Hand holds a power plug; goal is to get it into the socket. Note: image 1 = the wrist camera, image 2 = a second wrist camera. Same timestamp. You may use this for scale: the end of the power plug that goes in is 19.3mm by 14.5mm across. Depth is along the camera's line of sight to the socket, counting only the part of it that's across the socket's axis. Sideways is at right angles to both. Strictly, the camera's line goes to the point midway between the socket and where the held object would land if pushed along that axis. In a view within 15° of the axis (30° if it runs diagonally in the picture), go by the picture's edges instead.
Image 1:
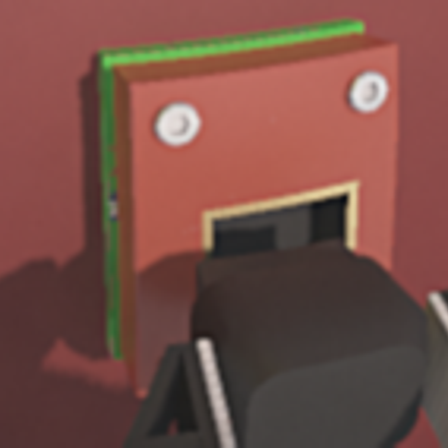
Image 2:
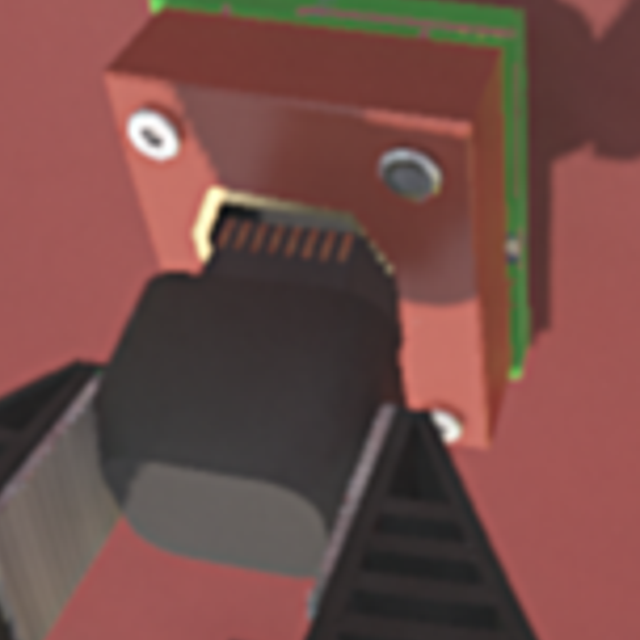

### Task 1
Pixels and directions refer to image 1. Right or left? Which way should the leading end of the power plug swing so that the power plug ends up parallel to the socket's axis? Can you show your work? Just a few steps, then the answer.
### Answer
Leading end at (268, 296)
20 mm back along its center line: (314, 376)
If it were straight, that would be at (330, 371)
The difference has a component of 15.0 px left
At about 9.33 px/mm, that's 15.0 / 9.33 = 1.6 mm
Its rear end leans asin(1.6 / 20) = 5° that way, so its leading end points right
So: left

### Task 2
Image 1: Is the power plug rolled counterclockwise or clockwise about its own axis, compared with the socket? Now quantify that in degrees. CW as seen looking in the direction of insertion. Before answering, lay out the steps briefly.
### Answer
Across its leading end, its midline runs from (194, 306) to (339, 283)
Matched to the socket, that would run from (194, 306) to (339, 283)
So it's rolled about 0°
So: 0°

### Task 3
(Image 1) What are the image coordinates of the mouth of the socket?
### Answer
(281, 252)

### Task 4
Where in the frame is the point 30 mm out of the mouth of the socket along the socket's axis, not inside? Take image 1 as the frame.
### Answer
(384, 358)

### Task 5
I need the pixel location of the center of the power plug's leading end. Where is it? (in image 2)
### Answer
(302, 278)

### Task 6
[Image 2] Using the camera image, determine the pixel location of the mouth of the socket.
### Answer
(292, 262)

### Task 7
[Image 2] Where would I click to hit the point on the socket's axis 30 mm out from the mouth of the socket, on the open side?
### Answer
(175, 500)

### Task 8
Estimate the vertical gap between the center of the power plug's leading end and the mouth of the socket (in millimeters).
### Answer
5.0

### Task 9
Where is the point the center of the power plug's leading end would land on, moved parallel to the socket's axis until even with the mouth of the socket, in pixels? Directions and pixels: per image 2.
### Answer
(320, 243)

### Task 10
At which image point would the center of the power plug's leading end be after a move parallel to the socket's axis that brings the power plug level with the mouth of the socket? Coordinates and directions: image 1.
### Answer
(255, 280)
